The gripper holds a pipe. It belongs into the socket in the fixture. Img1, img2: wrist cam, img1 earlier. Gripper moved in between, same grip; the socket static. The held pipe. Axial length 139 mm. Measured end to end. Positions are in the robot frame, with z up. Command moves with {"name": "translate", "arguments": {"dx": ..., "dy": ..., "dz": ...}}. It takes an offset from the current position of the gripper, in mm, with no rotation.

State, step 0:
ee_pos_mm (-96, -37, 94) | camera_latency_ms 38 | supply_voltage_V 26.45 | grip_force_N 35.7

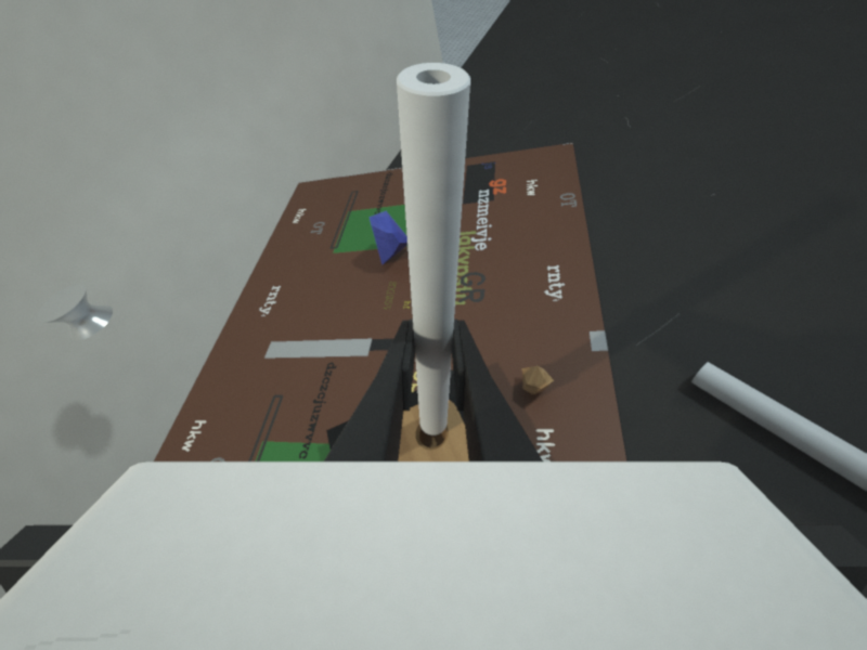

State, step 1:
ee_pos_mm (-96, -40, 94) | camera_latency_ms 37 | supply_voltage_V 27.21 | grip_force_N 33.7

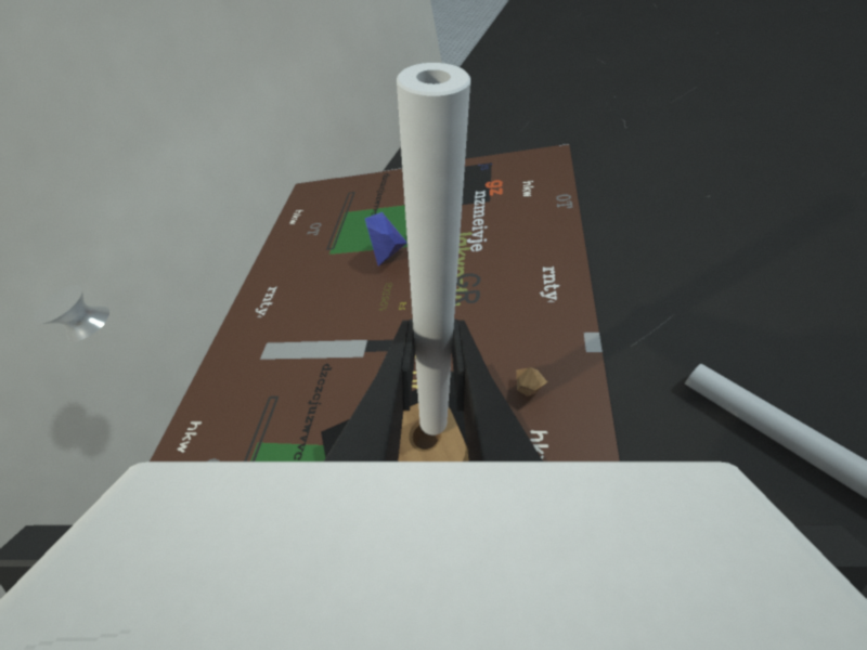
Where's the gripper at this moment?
(-96, -40, 94)
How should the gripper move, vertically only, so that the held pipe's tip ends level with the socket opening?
{"name": "translate", "arguments": {"dx": 0, "dy": 0, "dz": -4}}
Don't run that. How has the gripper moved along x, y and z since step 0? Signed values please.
(0, -3, 0)
